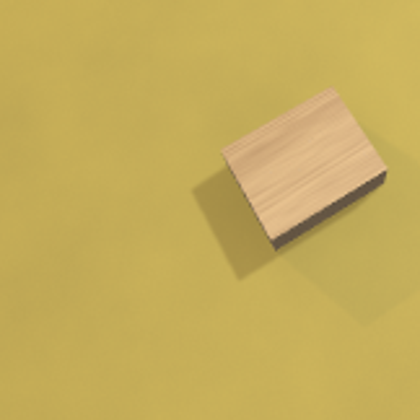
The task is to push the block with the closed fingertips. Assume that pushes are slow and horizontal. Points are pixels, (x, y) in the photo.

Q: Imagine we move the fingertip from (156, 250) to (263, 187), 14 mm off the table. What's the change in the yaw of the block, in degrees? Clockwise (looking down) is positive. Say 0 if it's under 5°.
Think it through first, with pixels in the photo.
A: In the photo, it goes mostly right.
The center of mass is at (304, 167). Projected to the push's height, it's at (303, 162).
The push's line passes through the center of mass.
Pushing right, through the center of mass, slides it with almost no turn.
Answer: 0
